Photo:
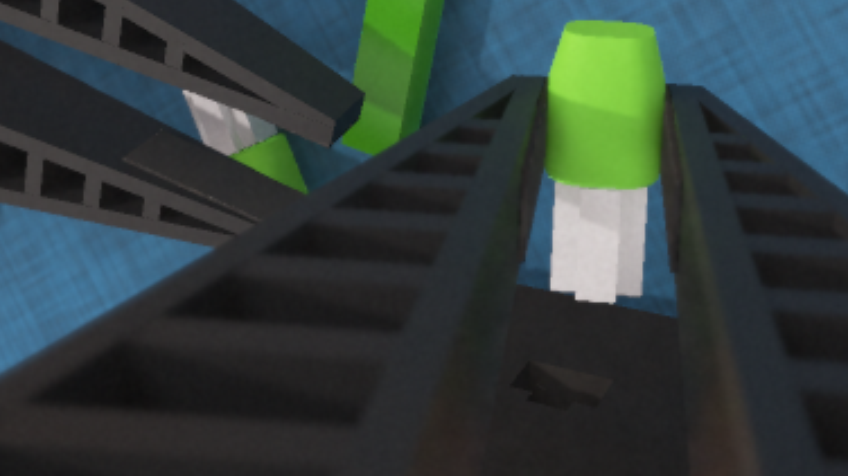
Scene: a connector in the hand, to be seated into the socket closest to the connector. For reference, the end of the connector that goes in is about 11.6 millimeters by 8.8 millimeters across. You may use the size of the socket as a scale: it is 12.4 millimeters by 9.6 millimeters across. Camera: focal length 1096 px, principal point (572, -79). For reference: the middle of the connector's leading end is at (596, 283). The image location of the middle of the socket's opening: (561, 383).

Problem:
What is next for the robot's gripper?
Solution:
Twist the connector 17° clockwise, as seen from its tail end. Shift the connector 4 mm left and 4 mm away from the camera. Then slide it straight in.
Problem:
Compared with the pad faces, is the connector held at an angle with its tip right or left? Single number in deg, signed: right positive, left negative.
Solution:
0
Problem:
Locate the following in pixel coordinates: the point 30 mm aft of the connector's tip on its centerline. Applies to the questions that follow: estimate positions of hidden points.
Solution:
(608, 58)
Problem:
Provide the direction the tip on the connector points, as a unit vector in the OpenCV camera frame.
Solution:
[-0.05, 0.99, 0.12]
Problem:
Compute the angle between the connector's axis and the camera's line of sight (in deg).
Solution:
65°
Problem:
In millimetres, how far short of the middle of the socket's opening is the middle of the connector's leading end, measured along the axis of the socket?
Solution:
16 mm
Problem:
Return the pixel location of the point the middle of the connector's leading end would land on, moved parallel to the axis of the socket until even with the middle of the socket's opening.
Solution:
(590, 399)
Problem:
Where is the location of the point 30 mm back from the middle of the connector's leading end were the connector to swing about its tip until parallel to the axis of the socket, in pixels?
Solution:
(608, 58)
